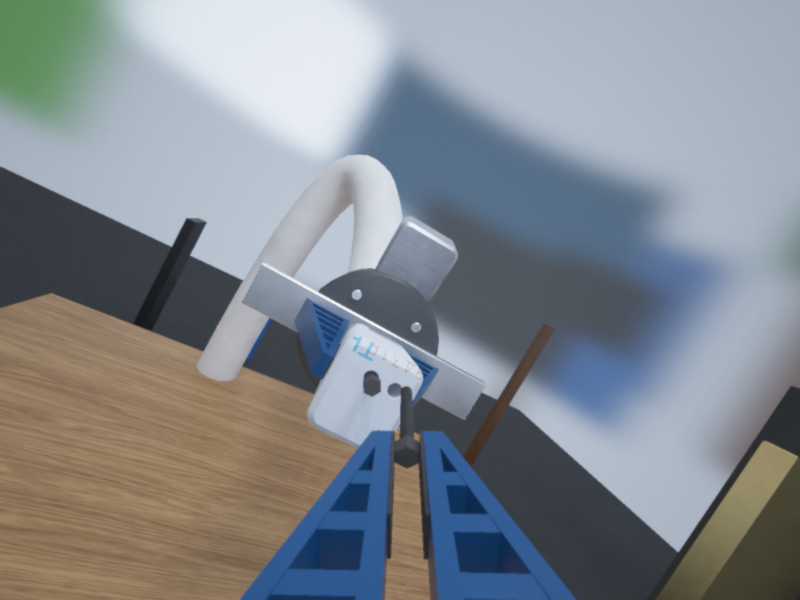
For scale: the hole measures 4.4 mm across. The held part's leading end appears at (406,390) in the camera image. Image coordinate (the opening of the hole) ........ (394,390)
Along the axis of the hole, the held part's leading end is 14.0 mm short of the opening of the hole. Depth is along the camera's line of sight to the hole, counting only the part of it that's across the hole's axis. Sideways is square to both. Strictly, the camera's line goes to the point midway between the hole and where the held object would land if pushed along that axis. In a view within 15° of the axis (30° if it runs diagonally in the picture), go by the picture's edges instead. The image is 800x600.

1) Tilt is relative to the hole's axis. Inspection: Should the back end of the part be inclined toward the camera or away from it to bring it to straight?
The back end should be inclined 10° toward the camera.

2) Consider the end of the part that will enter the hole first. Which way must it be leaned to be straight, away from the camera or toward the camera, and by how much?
Away from the camera, 10°

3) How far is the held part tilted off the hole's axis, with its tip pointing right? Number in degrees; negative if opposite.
12

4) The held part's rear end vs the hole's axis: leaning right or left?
left

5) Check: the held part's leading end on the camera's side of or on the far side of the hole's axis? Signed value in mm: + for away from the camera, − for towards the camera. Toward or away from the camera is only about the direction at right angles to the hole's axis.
-3.2

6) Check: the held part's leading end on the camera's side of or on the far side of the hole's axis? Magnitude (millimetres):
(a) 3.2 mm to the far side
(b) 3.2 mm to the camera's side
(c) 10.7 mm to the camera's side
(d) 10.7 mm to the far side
b

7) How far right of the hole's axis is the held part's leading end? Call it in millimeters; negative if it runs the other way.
2.9

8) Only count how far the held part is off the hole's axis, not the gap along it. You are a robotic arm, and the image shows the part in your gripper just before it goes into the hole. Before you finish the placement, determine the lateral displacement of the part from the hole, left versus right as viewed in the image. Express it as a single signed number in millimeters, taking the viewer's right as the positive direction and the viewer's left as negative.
+2.9 mm

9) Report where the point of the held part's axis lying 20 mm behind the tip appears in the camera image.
(406,443)

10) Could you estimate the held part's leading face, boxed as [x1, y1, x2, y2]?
[400, 385, 411, 395]

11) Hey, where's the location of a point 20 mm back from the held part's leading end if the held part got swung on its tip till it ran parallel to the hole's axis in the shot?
(420,420)

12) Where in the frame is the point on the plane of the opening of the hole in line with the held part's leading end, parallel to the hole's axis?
(399,377)
